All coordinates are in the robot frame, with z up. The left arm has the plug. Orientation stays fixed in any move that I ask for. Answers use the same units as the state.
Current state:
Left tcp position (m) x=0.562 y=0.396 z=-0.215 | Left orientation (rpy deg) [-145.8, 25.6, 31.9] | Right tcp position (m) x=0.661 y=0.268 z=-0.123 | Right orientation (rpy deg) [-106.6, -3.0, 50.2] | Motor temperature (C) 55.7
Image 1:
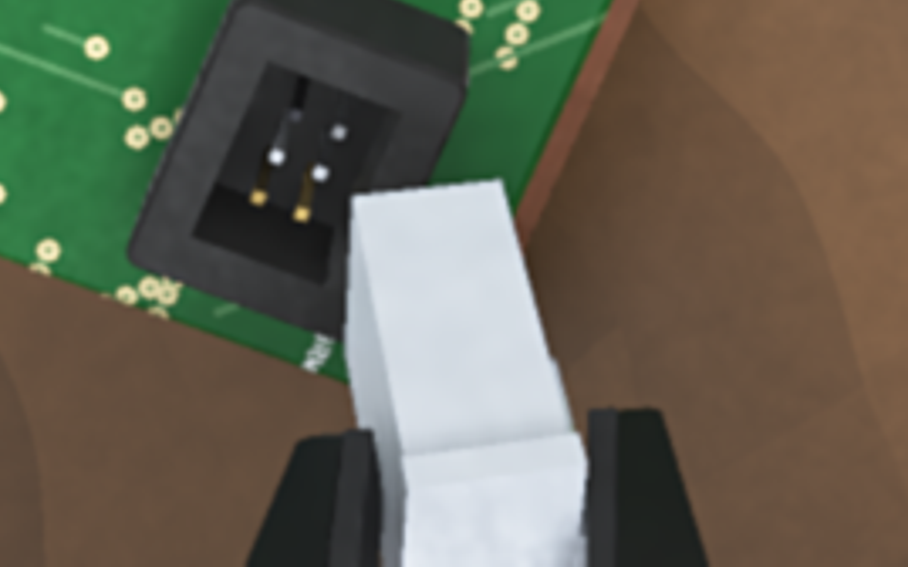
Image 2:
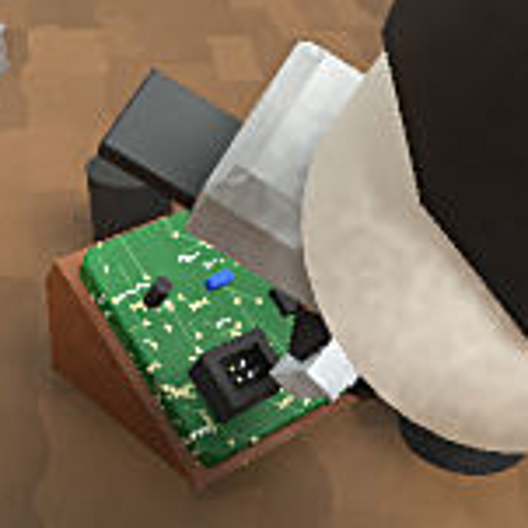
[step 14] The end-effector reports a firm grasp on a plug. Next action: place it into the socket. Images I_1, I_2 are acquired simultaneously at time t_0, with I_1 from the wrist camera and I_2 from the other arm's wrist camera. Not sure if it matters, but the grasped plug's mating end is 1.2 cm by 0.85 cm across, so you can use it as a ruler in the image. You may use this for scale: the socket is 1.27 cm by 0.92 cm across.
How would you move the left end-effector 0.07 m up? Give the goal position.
x=0.562 y=0.396 z=-0.145
